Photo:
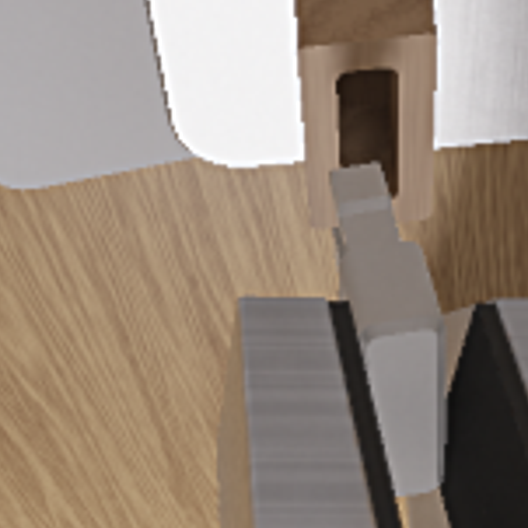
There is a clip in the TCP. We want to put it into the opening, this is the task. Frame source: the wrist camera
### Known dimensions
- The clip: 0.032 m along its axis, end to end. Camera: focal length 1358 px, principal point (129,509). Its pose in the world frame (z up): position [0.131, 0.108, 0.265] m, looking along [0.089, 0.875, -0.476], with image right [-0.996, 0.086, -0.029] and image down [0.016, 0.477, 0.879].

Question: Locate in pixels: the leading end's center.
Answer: (357,235)
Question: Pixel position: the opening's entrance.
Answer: (368,140)
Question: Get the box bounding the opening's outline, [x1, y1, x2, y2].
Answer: [336, 68, 398, 203]
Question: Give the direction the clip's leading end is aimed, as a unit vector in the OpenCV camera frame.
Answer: [-0.04, -0.74, 0.67]
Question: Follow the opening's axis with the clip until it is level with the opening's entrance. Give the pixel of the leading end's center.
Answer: (351,137)
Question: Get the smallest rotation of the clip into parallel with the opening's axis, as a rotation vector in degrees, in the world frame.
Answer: [-13, 5, 0]
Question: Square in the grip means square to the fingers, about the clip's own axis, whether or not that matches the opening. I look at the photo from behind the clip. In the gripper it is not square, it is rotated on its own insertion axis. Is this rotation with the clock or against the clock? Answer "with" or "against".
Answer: against
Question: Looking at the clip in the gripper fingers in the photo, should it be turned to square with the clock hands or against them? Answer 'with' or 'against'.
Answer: with
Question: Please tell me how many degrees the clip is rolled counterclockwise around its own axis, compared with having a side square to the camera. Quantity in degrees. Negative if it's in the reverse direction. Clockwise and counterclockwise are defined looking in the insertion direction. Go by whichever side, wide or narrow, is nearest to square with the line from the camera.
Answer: -9
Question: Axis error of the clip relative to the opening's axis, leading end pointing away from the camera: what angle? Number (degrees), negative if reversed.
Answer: 12
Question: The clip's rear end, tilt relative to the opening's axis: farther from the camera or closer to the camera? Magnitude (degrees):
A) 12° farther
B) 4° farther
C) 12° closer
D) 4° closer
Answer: C
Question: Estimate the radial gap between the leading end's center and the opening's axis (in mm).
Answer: 2
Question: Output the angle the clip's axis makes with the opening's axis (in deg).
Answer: 14
